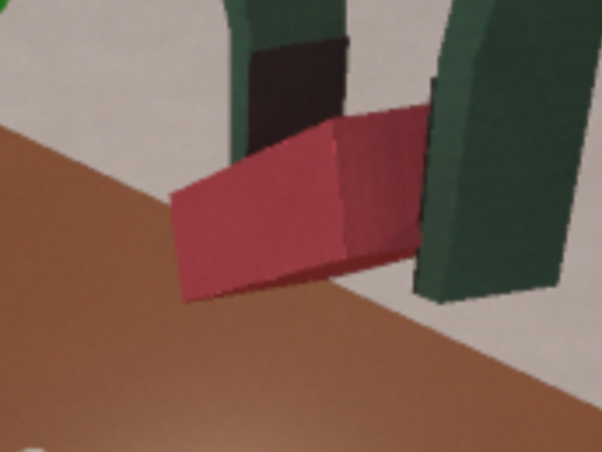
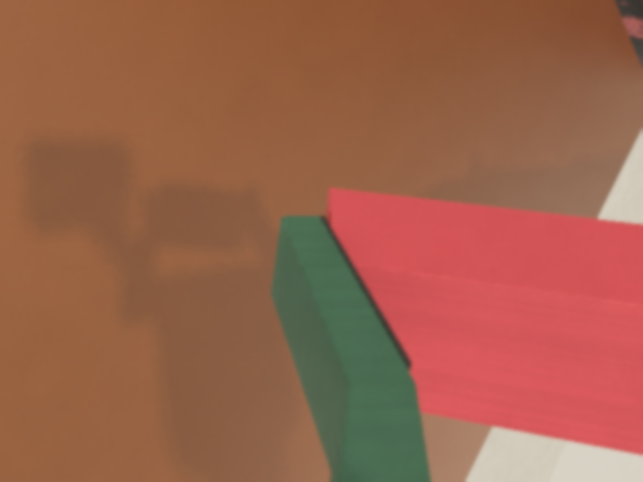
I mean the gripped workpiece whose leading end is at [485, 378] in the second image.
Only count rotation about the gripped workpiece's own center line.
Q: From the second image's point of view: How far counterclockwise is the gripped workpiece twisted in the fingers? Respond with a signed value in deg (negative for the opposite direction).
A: -19.5

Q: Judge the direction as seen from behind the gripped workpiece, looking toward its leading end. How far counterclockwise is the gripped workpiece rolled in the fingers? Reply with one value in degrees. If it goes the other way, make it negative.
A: -19.5
